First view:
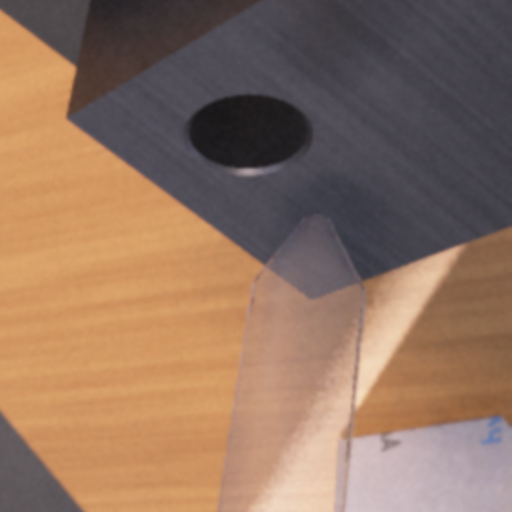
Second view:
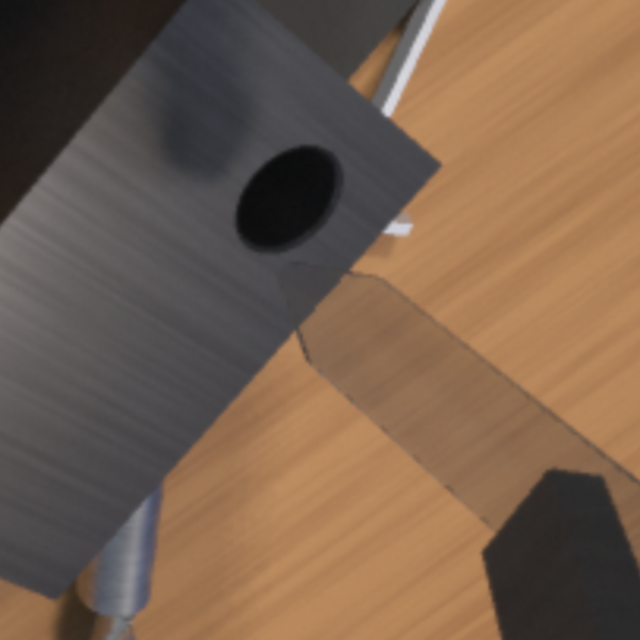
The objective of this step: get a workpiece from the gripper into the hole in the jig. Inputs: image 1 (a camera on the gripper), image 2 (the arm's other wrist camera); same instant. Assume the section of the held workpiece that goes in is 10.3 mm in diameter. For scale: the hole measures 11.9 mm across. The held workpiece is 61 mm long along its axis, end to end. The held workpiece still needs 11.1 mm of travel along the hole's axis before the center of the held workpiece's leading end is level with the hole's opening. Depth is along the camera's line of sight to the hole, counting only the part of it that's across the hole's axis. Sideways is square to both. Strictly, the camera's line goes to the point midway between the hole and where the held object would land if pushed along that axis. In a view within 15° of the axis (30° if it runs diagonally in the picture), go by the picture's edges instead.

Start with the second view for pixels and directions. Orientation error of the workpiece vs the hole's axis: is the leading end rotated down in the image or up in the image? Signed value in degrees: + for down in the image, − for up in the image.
2
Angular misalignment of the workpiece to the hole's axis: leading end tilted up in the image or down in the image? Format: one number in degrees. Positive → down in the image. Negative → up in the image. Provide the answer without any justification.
2
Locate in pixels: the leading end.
(289, 273)
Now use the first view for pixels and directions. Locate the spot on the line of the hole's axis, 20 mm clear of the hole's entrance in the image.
(231, 277)
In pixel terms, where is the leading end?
(316, 222)
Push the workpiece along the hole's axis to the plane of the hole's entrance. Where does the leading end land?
(321, 144)
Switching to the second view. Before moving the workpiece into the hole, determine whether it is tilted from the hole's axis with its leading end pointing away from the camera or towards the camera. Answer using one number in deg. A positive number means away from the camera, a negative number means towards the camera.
0
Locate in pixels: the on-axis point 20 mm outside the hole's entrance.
(411, 307)
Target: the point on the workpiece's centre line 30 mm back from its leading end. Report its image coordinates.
(510, 460)
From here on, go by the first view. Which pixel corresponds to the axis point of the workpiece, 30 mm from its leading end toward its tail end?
(285, 470)
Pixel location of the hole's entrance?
(246, 136)
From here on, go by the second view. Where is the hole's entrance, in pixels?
(289, 200)
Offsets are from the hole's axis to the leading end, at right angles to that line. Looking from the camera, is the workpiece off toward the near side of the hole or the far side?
Near side
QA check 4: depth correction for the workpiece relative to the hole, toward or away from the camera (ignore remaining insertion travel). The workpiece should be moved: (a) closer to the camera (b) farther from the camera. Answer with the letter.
b
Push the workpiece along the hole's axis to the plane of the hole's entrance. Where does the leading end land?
(227, 214)
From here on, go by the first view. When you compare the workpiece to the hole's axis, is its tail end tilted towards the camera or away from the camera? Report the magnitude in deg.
away, 1 degree
